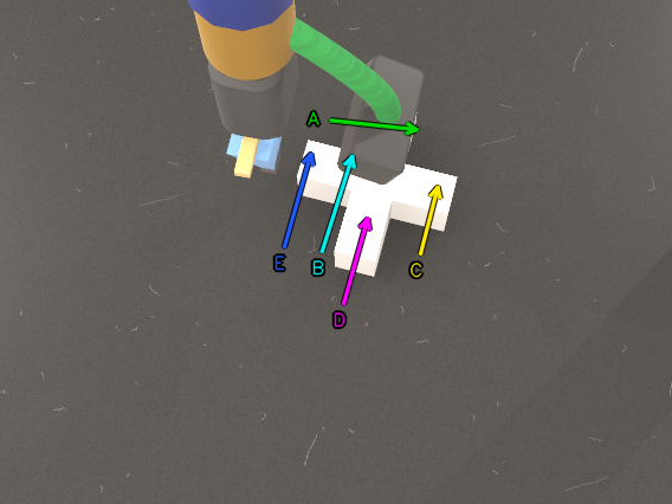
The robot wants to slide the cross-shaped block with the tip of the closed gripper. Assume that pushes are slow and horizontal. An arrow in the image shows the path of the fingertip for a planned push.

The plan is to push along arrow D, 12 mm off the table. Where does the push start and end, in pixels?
From (343, 303) to (367, 218)

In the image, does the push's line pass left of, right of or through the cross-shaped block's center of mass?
Through it

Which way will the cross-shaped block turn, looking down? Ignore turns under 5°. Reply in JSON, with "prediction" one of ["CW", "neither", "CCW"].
{"prediction": "neither"}
